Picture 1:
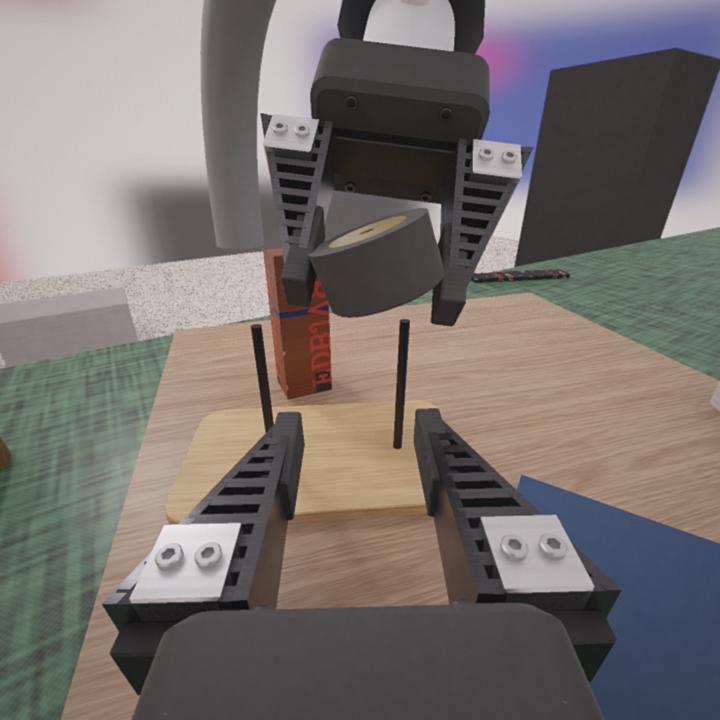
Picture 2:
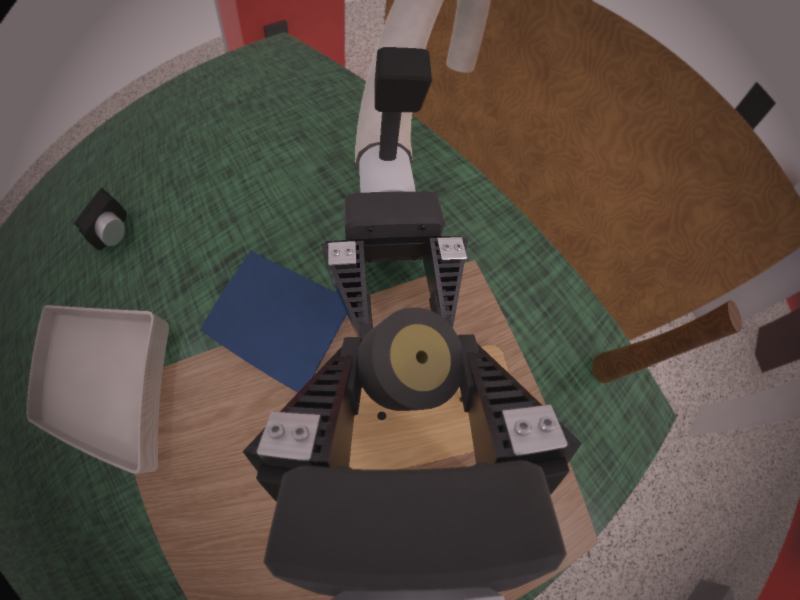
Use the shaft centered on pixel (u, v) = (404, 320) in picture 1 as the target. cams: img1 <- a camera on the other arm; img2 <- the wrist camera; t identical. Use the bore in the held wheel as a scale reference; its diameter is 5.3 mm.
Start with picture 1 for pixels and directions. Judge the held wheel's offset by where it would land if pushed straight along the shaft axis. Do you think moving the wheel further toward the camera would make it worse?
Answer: Yes

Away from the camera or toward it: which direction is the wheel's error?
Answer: Toward the camera.

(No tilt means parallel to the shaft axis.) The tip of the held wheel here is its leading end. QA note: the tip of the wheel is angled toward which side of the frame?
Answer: Right

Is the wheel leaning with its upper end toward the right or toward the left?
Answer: Its upper end is leaning toward the left.

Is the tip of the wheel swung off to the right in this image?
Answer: Yes.

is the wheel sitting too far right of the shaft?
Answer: no

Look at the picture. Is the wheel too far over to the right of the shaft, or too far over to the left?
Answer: left
